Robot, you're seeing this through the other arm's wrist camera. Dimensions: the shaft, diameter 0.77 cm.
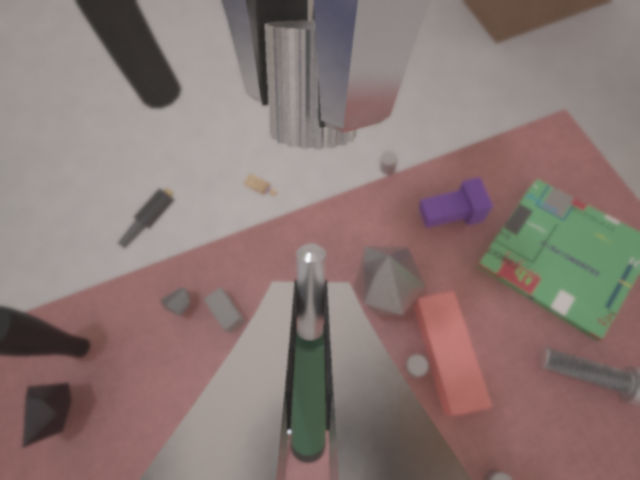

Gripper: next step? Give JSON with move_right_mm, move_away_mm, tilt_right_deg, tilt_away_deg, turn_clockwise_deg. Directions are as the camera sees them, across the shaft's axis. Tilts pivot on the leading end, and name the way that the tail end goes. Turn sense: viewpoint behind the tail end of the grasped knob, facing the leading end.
{"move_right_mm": 0.0, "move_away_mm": 0.0, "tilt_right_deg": 0, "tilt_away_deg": 0, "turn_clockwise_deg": 0}
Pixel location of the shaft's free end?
[311, 248]
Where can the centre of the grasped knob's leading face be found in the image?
[313, 134]
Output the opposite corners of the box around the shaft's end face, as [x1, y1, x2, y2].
[302, 243, 320, 253]
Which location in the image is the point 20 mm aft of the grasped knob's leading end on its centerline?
[314, 31]
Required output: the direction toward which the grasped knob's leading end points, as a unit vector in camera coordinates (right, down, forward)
[-0.02, 0.84, 0.54]
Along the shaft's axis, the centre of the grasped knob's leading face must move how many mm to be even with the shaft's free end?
30.0 mm
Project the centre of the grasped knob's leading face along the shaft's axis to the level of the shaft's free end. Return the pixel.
[311, 248]
